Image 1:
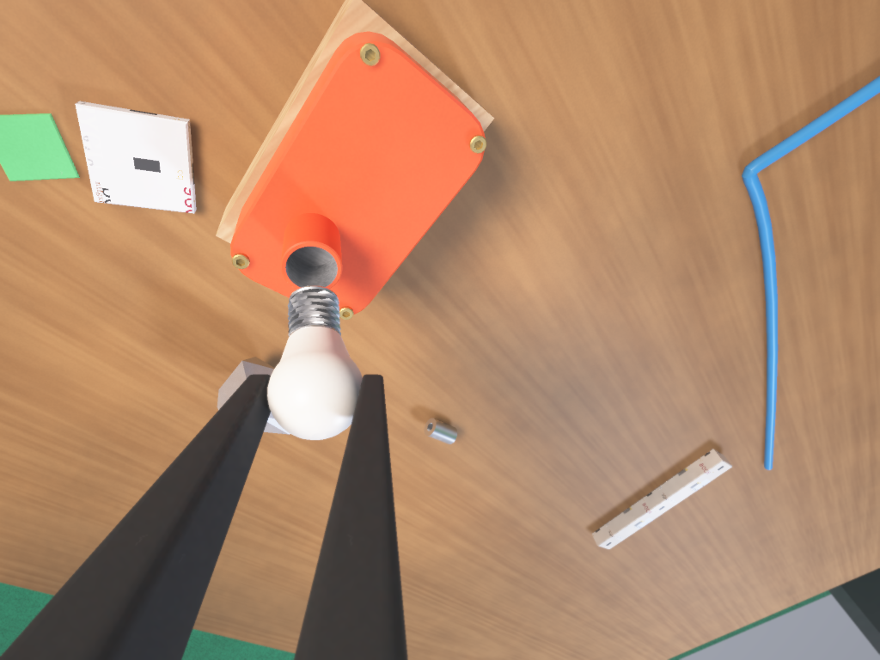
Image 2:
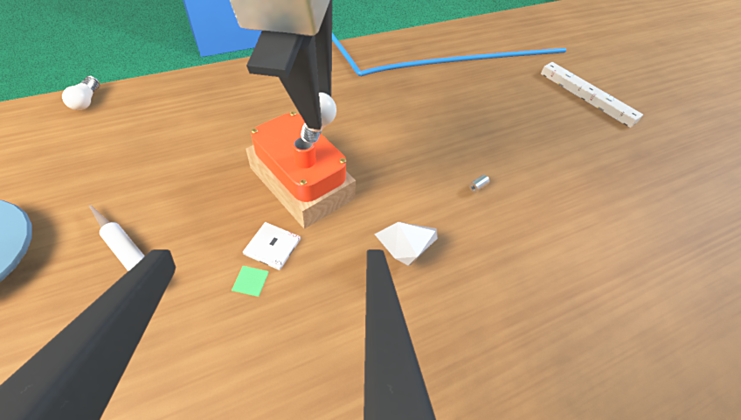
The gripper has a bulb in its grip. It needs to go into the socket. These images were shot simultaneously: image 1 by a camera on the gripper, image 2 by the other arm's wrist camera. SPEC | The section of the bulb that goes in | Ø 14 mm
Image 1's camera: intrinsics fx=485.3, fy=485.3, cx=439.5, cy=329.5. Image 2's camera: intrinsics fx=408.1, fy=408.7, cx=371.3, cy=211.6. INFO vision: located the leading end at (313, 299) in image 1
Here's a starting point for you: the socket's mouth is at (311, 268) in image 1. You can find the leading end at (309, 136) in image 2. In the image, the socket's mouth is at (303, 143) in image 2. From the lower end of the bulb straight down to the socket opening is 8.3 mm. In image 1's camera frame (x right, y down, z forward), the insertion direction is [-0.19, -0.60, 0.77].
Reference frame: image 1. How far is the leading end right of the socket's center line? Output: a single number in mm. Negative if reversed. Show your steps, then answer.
Leading end at (313, 299), socket at (311, 268)
Gap along the axis ≈ 8.3 mm
Pushed straight in, it lands at (314, 284)
Its miss has a component of 2.4 px right
Scale that way ≈ 3.56 px/mm
Offset = 2.4 / 3.56 = 0.7 mm
Answer: 0.7
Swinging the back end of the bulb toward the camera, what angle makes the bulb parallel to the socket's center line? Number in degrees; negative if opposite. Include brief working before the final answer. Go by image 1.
If it were straight, the bulb would be seen about 34° from end-on
It's seen about 52° from end-on
Its back end leans 52 - 34 = 18° away from the camera, so its leading end points toward the camera
Answer: 18
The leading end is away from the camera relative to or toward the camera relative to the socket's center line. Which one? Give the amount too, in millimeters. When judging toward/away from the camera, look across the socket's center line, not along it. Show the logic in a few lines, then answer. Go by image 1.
Image 1: leading end at (313, 299), socket at (311, 268)
Image 2: leading end at (309, 136), socket at (303, 143)
Let g be the gap along the axis, d the offset away from image 1's camera, and s the offset to the right in image 1
s ≈ 0.7 mm
In image 1 it looks 8.6 mm out along the axis: 0.5 g + 0.86 d = 8.6
In image 2 it looks 4.8 mm out along the axis: 0.73 g - 0.34 d + 0.59 s = 4.8
Solving: g = 8.4 mm, d = 5.1 mm
Answer: away, 5.1 mm
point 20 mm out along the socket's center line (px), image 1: (310, 308)
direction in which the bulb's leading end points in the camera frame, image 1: [-0.17, -0.82, 0.54]
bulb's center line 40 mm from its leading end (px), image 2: (324, 98)
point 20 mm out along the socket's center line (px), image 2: (301, 123)
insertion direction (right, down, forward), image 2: [-0.07, 0.61, 0.79]
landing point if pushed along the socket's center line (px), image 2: (309, 144)
